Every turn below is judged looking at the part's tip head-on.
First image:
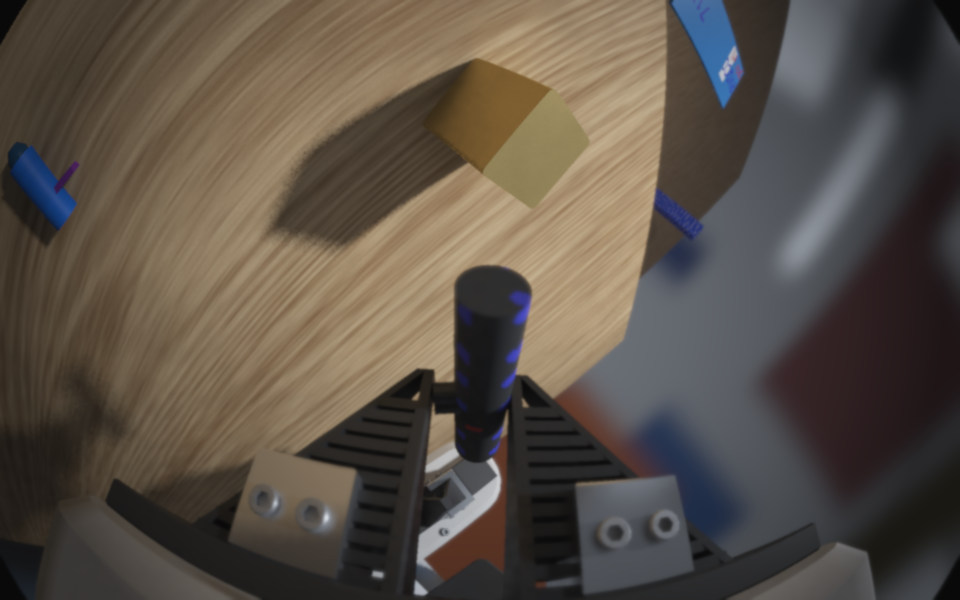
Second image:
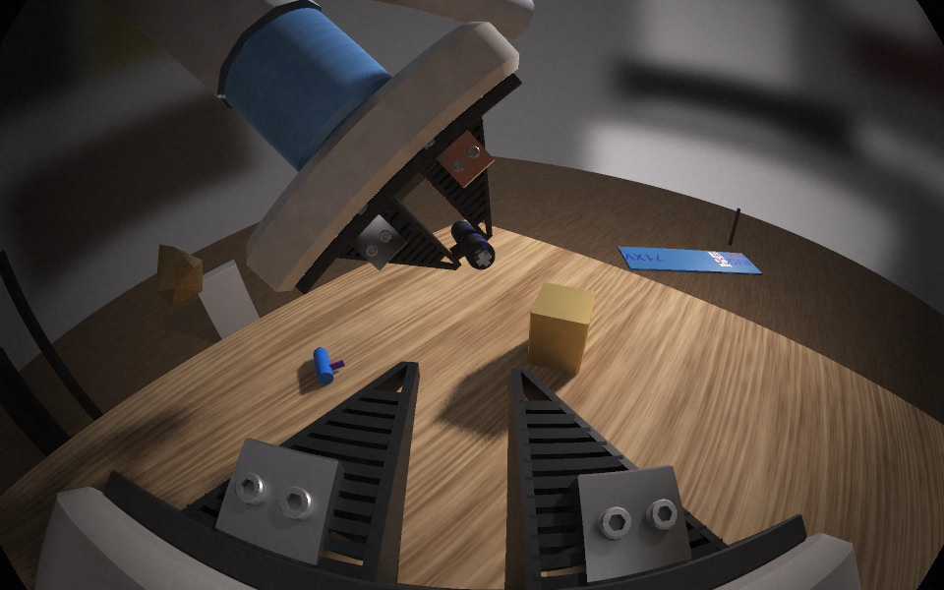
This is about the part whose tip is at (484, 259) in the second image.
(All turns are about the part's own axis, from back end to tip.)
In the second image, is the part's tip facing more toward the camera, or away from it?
Toward

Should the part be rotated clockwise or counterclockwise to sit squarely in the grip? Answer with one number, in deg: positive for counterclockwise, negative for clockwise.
9.2
